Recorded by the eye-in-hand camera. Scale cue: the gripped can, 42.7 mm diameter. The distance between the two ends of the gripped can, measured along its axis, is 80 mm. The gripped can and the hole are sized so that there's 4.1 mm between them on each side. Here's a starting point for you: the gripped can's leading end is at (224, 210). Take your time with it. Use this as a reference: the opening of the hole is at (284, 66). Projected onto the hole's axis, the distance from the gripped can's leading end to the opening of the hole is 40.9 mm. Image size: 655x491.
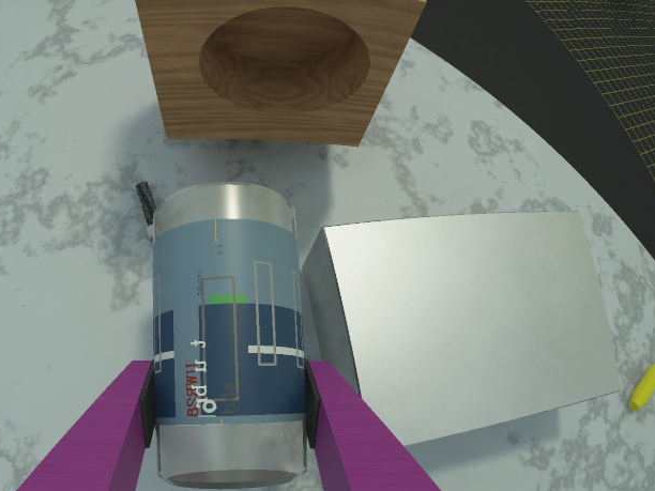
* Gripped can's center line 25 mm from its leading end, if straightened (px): (222, 288)
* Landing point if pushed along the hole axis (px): (226, 105)

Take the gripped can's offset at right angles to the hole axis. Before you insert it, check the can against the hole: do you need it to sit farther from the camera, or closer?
Closer

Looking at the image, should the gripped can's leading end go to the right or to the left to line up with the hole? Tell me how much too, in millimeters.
Right, 18.4 mm

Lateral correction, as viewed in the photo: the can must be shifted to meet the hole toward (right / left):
Right

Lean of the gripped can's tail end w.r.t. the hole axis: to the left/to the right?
Right

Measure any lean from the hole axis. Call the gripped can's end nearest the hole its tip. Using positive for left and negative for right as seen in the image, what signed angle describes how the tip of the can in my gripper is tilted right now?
3°
